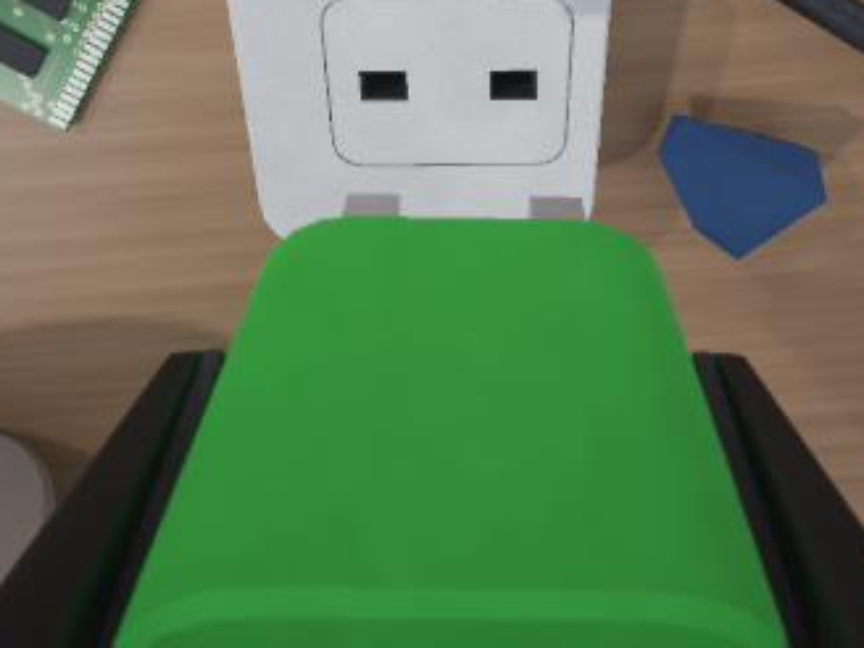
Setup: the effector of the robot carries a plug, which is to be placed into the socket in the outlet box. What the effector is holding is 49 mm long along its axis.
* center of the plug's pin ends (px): (464, 206)
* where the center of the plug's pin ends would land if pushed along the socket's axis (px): (465, 68)
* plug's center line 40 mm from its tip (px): (456, 561)
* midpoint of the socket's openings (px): (448, 85)
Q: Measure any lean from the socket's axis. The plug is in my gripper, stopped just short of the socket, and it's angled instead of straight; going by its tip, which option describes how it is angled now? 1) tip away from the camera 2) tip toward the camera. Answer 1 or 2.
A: 1
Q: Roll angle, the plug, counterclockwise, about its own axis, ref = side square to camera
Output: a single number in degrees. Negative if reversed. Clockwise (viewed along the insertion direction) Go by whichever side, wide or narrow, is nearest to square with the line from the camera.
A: 0
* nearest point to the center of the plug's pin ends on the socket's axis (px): (441, 227)
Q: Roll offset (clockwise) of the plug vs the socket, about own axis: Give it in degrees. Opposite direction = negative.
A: +1
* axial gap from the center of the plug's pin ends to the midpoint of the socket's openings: 35.1 mm
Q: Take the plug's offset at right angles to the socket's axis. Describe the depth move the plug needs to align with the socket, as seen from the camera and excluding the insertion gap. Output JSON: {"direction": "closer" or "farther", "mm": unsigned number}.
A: {"direction": "farther", "mm": 3.4}
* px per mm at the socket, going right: 5.9
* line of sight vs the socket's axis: 30 degrees
